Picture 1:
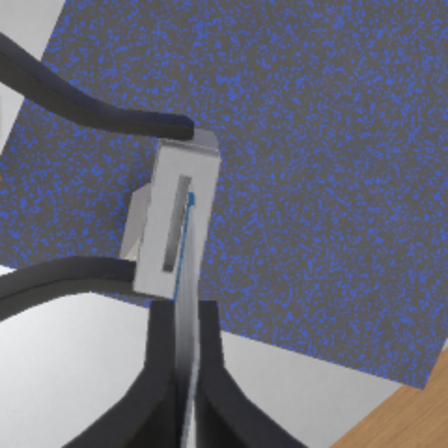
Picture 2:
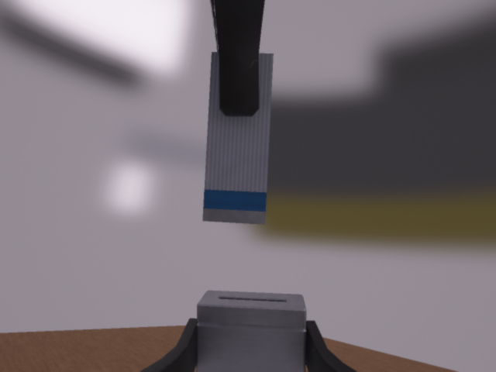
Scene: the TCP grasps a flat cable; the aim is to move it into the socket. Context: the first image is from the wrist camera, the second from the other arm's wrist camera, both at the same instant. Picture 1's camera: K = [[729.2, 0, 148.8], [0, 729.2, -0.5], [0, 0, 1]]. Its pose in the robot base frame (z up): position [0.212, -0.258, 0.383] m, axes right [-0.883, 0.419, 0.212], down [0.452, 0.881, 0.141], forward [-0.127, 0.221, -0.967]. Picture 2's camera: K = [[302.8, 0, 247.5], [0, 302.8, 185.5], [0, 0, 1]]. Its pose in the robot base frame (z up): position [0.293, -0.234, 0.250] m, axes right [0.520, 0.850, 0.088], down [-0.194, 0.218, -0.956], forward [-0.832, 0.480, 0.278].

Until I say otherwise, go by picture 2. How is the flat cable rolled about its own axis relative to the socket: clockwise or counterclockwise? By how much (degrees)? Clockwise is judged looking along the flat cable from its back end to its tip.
counterclockwise, 2.4 degrees
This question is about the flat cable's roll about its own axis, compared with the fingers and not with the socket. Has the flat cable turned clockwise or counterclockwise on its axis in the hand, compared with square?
clockwise
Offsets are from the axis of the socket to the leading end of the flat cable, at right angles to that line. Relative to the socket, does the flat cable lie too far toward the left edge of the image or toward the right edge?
It lies too far toward the left edge.
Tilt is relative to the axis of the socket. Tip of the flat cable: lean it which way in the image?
Right
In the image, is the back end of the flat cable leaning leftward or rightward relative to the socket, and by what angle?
Rightward, 2.2°
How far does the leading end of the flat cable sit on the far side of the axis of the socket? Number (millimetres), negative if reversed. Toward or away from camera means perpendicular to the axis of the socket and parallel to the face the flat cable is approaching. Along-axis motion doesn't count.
0.9
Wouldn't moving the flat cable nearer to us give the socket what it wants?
Yes
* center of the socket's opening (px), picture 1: (176, 224)
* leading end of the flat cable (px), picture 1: (183, 238)
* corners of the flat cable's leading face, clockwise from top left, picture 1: (188, 184), (194, 185), (178, 291), (173, 290)
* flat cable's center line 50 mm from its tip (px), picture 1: (183, 423)
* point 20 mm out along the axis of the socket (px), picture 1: (176, 263)
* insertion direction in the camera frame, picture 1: [0.04, -0.05, 1.00]
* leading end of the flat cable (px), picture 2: (233, 222)
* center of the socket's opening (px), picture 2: (252, 298)
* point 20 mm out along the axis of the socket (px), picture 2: (253, 234)
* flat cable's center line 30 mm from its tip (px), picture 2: (238, 127)
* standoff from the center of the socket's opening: 23.4 mm
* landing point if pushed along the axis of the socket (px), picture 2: (232, 297)
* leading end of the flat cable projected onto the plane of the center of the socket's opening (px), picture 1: (183, 196)
